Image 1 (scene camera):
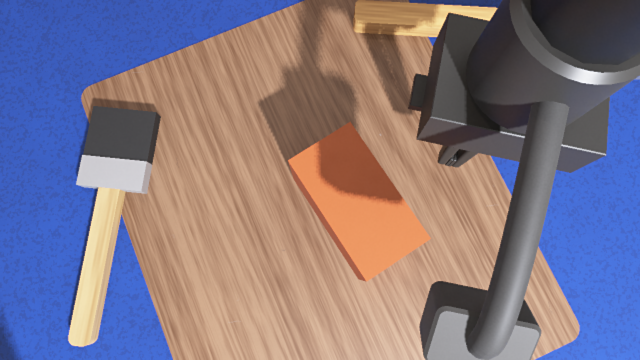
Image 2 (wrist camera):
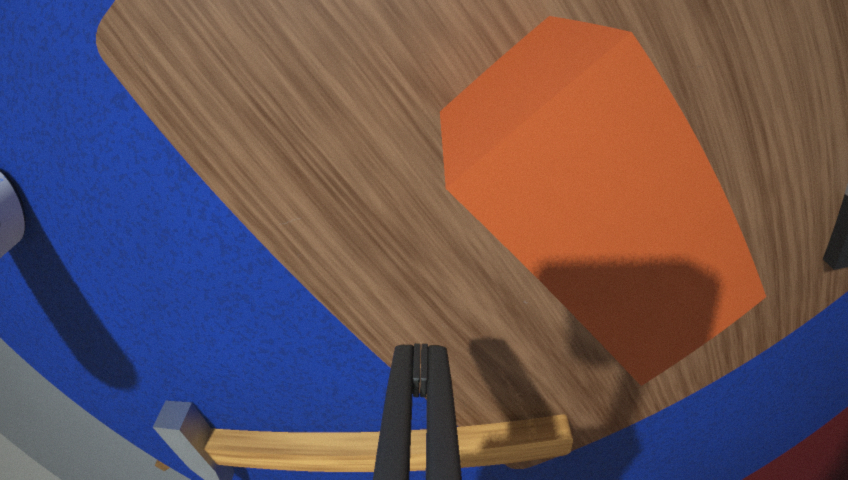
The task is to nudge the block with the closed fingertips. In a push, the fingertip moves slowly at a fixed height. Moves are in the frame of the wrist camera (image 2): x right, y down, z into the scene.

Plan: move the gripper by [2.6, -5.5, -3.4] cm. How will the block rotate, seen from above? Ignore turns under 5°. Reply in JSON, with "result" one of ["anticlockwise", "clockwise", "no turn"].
{"result": "clockwise"}

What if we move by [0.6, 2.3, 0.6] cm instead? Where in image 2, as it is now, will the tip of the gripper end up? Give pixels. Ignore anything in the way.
[439, 410]

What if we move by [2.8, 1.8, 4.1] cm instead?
[487, 367]

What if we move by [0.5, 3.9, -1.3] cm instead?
[436, 477]

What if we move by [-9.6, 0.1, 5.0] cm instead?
[217, 318]
